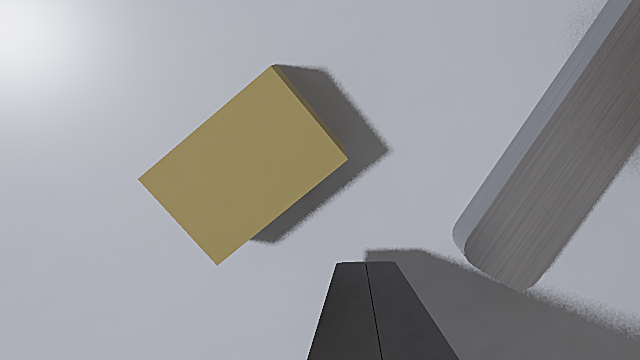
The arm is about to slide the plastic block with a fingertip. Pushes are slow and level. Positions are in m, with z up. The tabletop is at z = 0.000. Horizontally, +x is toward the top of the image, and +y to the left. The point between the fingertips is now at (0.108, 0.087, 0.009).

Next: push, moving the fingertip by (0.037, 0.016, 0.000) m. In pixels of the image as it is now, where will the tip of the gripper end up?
(284, 90)

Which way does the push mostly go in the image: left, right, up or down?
up

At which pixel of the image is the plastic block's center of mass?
(247, 160)

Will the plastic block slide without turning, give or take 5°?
No
